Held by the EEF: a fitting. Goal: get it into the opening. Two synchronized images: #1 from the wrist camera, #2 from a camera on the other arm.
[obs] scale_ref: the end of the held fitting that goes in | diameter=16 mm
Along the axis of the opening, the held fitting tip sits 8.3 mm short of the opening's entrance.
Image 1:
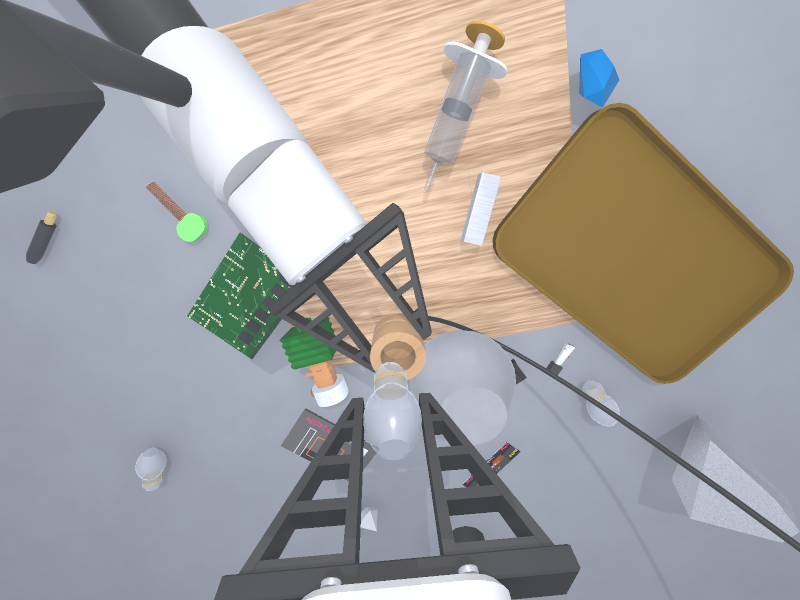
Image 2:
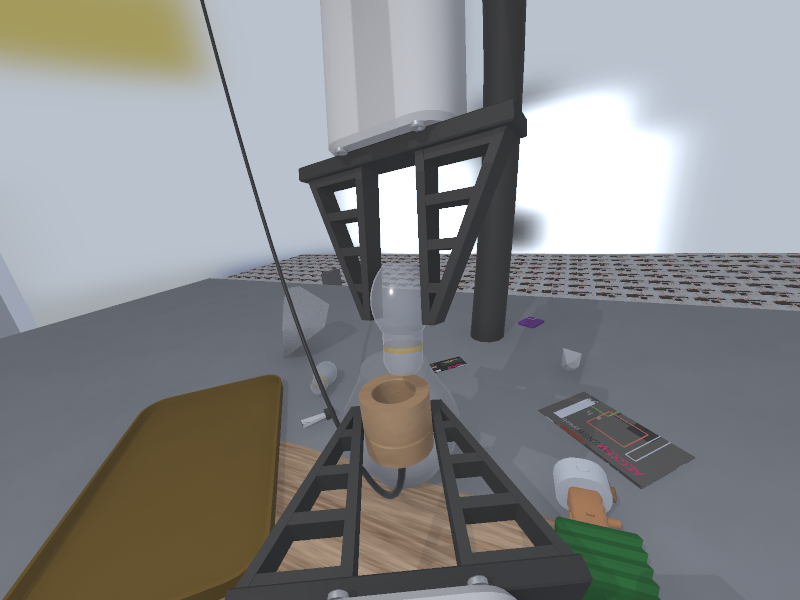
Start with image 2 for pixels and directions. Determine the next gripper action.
Tilt the fitting's rear end 4° left and 10° to the near side, pivoting on its tip. Shift the fitting 5 mm left. Then slide it straight in.
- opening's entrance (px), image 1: (398, 357)
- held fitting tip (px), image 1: (390, 371)
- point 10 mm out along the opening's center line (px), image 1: (398, 367)
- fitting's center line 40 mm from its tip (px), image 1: (393, 441)
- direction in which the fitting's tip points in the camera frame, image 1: [-0.06, -0.50, 0.87]
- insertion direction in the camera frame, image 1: [-0.01, -0.33, 0.94]
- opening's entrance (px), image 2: (393, 390)
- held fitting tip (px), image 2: (403, 371)
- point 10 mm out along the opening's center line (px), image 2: (391, 368)
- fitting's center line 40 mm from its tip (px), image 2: (400, 272)
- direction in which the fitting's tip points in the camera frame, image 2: [0.04, 0.99, 0.09]
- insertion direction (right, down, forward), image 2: [0.11, 0.96, 0.27]
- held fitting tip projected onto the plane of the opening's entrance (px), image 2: (405, 389)
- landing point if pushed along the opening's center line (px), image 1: (390, 362)
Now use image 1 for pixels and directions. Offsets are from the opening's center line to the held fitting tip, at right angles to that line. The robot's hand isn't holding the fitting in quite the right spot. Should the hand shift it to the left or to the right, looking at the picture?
It should shift it to the right.
